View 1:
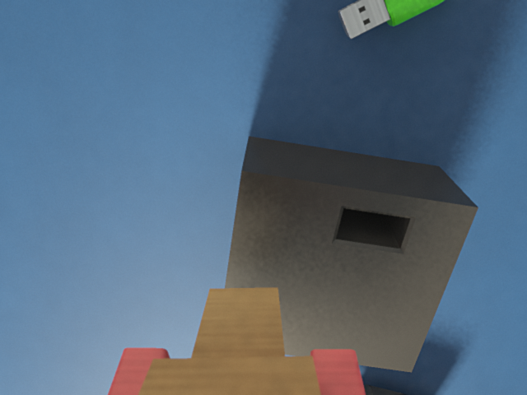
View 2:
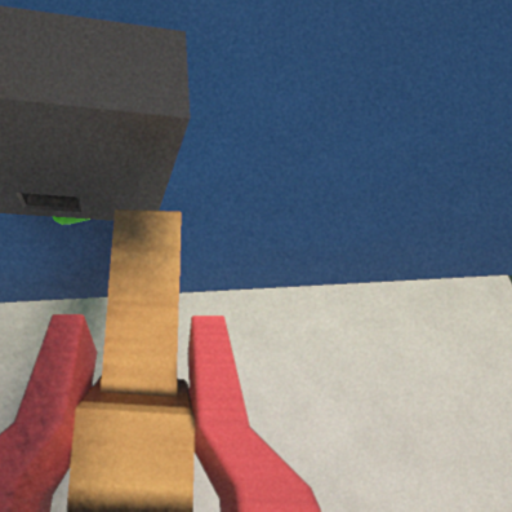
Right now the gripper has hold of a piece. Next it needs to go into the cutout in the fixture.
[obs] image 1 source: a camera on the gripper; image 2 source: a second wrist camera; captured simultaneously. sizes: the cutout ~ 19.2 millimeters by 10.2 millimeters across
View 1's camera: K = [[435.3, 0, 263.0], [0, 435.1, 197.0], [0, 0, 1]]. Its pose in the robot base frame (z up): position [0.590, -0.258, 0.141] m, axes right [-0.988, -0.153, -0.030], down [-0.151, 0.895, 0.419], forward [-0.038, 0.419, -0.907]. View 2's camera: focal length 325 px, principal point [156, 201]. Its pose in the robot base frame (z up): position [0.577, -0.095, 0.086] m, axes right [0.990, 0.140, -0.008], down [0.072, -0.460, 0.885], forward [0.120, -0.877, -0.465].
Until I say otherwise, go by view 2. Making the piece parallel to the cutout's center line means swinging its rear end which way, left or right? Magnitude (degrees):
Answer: Left, 1 degree
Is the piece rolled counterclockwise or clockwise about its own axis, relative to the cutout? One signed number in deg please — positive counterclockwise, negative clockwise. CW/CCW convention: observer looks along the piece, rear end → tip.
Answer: 10
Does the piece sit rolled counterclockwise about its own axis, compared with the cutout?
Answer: Yes
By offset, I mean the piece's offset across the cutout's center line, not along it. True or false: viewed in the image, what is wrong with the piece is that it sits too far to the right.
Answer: True
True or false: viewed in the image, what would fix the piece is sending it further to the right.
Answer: False
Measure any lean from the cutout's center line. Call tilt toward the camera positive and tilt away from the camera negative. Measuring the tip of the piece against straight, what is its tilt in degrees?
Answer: +13°
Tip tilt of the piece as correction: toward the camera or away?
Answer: As correction, the tip should be tilted 13° away from the camera.
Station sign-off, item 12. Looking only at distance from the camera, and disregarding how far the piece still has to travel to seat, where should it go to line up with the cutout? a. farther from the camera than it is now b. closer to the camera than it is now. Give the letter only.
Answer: a
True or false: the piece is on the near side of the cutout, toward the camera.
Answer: True
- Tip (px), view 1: [244, 303]
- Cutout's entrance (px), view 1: [373, 230]
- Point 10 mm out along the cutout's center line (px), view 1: [380, 249]
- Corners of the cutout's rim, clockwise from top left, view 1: [344, 209], [411, 220], [401, 250], [335, 240]
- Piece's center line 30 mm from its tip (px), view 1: [239, 367]
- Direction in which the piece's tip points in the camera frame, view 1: [-0.01, -0.20, 0.98]
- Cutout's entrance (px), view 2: [50, 202]
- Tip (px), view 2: [148, 213]
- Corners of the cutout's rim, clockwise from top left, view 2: [19, 194], [76, 198], [78, 211], [25, 207]
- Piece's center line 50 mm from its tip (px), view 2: [139, 405]
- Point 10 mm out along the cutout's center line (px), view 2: [46, 228]
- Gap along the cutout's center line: 0.0123 m
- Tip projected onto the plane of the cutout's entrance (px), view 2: [149, 178]
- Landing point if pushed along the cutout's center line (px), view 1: [247, 277]
